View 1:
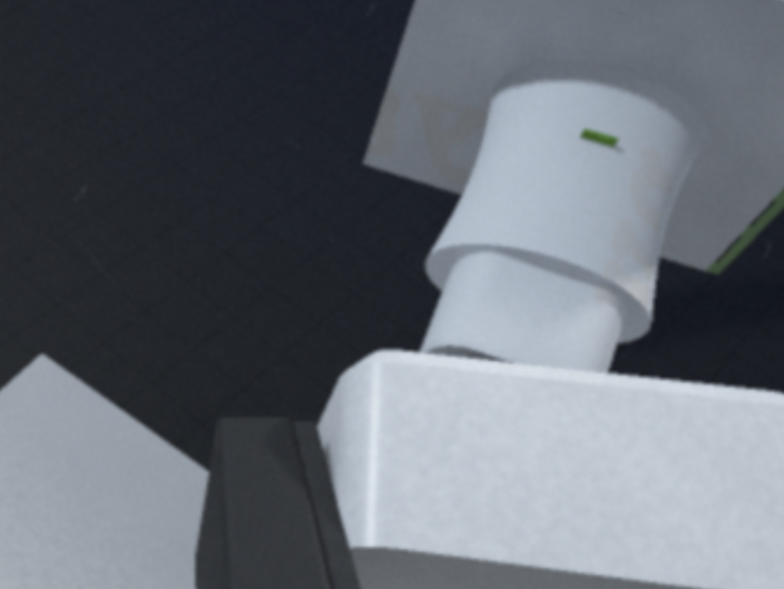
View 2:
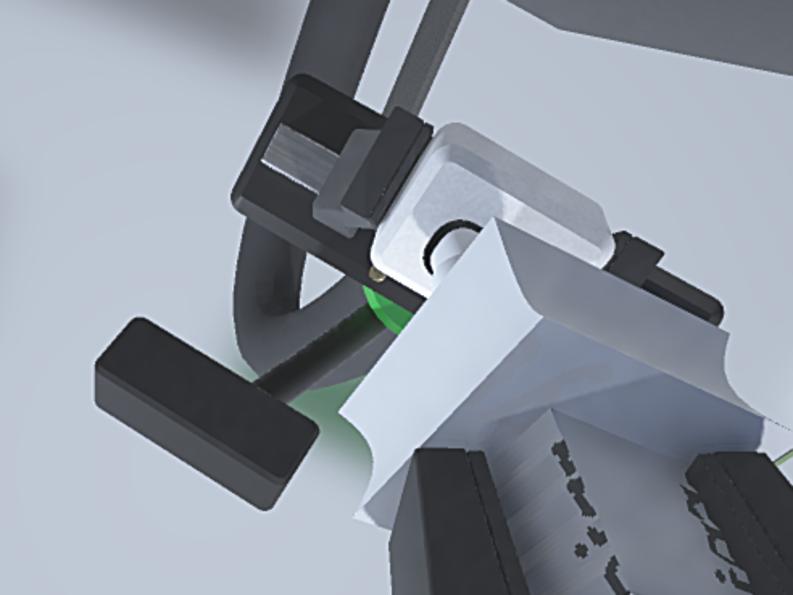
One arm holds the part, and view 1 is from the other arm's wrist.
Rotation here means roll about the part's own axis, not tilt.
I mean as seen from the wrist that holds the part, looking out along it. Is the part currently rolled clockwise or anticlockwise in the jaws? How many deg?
25.1° clockwise
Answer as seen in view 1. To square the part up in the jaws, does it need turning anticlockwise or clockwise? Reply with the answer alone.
Clockwise
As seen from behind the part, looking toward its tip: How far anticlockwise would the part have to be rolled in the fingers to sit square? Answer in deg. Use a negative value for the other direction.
25.1
